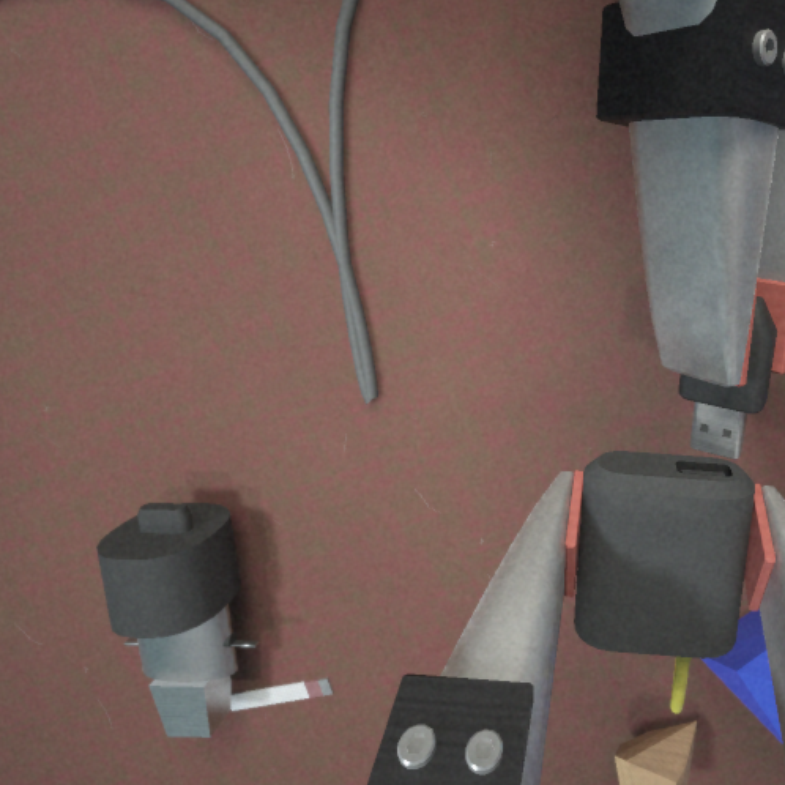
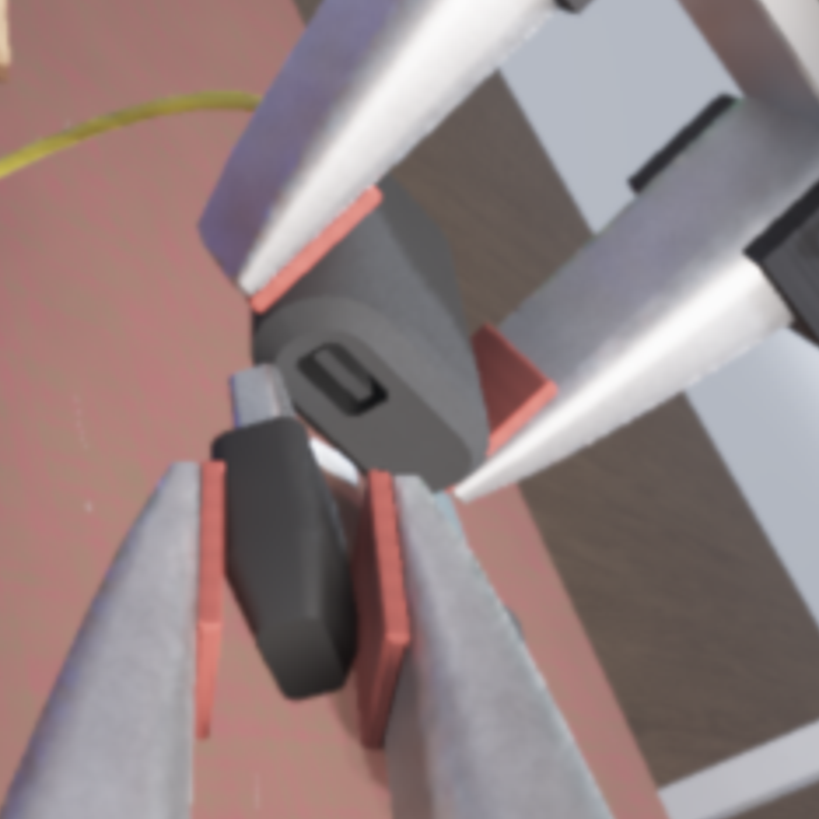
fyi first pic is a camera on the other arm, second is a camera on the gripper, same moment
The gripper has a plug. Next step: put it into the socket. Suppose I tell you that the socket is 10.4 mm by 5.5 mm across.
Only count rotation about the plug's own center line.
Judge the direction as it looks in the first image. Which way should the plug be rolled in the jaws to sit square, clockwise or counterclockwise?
clockwise
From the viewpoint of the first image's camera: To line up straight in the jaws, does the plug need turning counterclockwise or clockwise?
clockwise
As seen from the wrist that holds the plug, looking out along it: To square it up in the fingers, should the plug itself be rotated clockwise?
yes
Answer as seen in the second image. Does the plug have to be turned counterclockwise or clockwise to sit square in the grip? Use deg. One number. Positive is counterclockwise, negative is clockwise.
-22
